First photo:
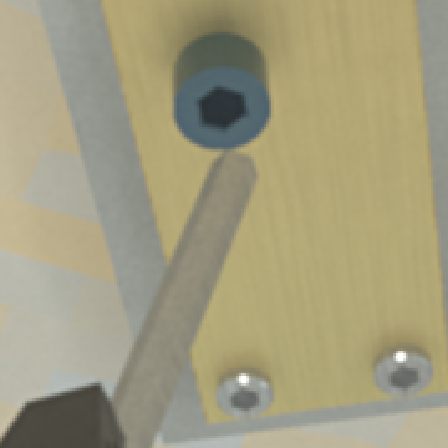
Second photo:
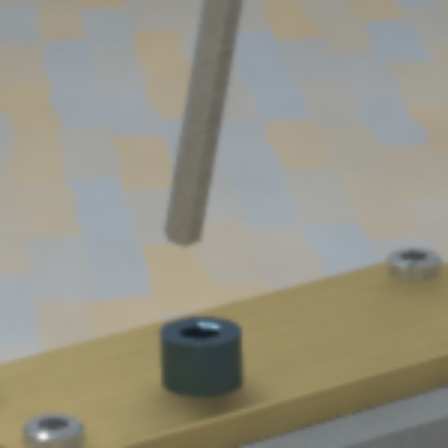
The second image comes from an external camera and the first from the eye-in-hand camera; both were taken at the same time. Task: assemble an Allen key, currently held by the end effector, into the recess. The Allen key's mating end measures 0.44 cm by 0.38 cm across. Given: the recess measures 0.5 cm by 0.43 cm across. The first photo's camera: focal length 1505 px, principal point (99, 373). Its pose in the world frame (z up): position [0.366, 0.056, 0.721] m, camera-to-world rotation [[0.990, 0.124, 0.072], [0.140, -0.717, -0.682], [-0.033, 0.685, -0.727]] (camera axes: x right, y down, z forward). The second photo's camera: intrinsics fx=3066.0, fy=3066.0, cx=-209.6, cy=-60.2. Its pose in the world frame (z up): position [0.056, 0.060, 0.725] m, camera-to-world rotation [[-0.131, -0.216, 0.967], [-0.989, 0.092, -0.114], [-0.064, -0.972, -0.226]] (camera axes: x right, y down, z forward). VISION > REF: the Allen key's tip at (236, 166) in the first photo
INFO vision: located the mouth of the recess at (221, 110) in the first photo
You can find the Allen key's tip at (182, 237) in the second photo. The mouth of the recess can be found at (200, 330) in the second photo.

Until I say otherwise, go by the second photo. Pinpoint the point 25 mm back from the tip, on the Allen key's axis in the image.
(214, 50)
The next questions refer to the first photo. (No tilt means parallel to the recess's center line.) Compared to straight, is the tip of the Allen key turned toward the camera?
Yes
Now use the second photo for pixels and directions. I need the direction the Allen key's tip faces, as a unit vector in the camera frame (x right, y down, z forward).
[-0.09, 0.88, 0.46]
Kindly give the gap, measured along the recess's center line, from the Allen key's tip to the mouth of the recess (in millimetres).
11 mm
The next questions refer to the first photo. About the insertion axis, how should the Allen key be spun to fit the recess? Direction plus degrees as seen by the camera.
CW 7°
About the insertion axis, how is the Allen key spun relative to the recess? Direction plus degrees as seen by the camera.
CCW 7°
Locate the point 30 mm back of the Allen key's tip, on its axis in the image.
(139, 404)
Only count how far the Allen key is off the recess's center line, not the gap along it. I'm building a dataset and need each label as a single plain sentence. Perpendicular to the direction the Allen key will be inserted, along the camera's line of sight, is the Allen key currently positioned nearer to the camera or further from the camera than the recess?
It is positioned nearer to the camera.
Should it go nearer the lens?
No
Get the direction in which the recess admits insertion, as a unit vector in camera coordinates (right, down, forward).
[0.03, -0.69, 0.73]
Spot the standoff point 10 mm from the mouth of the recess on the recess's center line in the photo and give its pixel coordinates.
(224, 170)
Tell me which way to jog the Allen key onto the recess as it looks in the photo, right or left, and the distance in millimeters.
Left, 1 millimeter
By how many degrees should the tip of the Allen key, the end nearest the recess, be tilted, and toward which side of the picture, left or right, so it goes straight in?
17° to the left
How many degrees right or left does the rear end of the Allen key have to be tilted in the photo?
17° right.
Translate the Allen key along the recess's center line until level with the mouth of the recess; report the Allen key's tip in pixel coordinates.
(232, 97)
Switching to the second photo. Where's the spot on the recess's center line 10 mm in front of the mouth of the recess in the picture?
(197, 249)
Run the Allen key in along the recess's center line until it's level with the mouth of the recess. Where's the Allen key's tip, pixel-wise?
(185, 330)
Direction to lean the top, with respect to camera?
Away from the camera.
